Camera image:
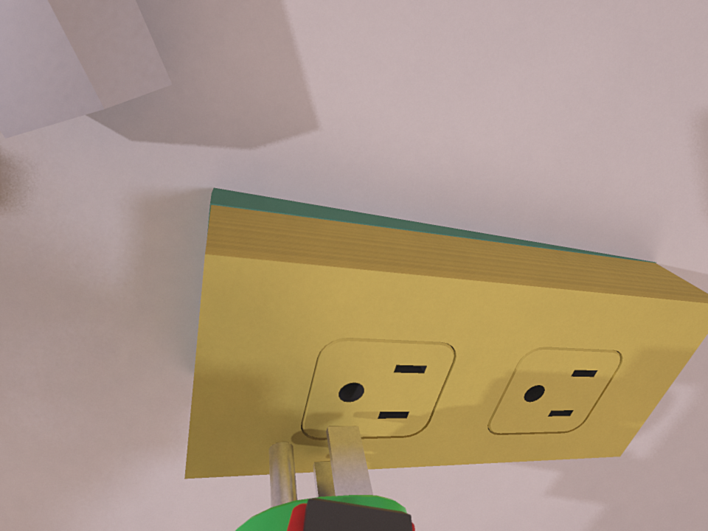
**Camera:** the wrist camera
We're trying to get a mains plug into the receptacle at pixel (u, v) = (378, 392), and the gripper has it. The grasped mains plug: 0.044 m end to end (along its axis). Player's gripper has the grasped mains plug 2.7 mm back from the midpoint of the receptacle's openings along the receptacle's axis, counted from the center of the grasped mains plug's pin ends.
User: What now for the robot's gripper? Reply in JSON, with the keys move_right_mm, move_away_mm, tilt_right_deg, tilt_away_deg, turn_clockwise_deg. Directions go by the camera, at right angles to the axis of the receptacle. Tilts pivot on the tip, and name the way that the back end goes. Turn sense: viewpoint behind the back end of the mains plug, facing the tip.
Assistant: {"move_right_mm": 16.1, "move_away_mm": -5.8, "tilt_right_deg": 4, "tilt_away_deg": -8, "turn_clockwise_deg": 0}
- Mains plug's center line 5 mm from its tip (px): (312, 469)
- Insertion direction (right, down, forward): [-0.23, -0.48, 0.85]
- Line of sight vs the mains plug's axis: 60 degrees
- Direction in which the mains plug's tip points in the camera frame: [-0.18, -0.61, 0.77]
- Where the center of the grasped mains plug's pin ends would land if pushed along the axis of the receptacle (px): (308, 434)
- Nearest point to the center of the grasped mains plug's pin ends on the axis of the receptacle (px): (382, 402)
